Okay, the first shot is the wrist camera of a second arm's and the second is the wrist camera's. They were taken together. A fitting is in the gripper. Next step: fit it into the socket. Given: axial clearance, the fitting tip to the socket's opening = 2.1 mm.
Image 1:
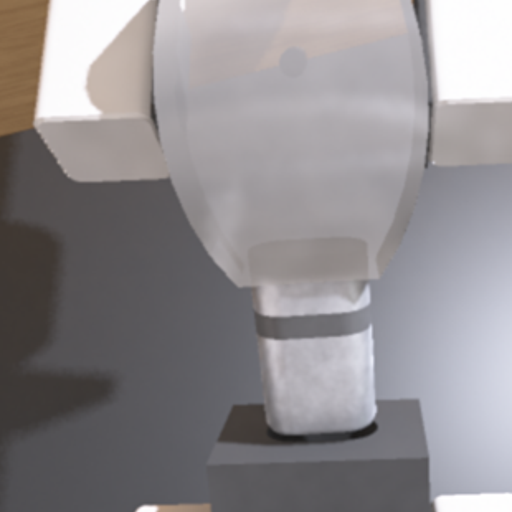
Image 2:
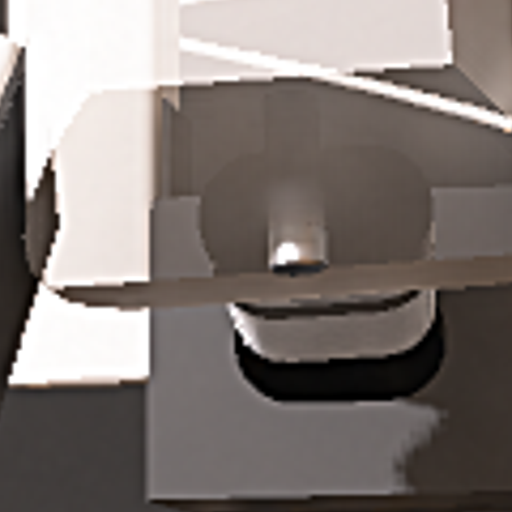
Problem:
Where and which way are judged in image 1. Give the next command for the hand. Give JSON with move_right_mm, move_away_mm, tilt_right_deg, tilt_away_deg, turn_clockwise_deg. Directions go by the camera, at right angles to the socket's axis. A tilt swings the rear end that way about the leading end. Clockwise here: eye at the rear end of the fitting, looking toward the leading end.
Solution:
{"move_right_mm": 0.0, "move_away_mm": 2.0, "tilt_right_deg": 1, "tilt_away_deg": 6, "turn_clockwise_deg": 3}

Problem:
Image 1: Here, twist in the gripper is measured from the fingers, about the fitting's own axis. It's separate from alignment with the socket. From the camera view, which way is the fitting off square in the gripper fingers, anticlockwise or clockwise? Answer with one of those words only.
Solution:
anticlockwise
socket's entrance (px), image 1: x=322, y=428
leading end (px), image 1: x=321, y=419
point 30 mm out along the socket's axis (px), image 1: x=309, y=193
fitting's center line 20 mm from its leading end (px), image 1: x=309, y=267
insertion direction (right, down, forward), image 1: [0.03, 0.95, 0.32]
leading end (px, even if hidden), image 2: x=336, y=304
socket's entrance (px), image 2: x=340, y=339
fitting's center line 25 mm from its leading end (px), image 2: x=312, y=197
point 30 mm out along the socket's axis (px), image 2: x=305, y=273
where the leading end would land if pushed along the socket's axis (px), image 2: x=338, y=308
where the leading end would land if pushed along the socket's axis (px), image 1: x=322, y=434
